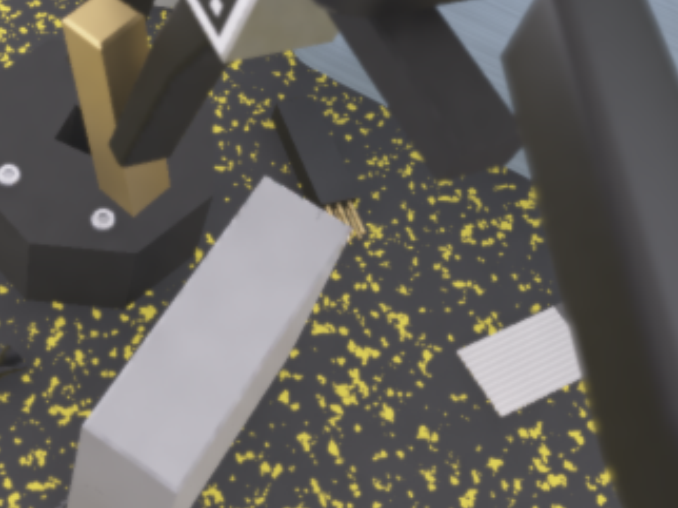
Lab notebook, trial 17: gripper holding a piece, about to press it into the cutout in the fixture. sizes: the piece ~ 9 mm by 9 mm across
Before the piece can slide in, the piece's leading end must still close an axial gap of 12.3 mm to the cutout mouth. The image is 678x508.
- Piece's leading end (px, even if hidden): [135, 189]
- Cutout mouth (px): [85, 131]
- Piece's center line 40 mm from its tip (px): [107, 42]
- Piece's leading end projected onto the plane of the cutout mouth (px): [128, 222]
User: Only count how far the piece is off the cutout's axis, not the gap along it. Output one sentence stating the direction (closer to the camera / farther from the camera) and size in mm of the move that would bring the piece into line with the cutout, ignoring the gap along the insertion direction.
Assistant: Move it 19 mm farther from the camera.
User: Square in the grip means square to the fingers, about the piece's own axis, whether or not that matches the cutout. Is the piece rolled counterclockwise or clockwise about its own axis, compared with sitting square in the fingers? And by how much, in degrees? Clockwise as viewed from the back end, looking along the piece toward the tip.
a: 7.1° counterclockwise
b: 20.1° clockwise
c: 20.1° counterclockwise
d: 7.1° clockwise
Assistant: c
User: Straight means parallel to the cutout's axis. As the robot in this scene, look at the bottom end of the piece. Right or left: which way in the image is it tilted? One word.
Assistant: right
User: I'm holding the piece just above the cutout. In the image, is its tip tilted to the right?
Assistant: Yes
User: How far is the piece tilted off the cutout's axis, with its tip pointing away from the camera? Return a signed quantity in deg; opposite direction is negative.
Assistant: -2.7
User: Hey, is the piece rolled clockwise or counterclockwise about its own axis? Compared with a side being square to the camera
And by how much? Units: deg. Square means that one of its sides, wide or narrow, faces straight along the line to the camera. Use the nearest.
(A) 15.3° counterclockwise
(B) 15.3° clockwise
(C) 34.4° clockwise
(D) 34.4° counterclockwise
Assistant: D
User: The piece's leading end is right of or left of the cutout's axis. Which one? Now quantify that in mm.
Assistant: Right, 11 mm
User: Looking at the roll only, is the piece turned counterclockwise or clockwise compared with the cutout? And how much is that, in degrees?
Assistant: Clockwise, 21.8°
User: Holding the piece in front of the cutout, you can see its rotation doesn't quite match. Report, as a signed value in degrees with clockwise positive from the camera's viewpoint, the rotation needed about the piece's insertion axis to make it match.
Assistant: -21.8 degrees
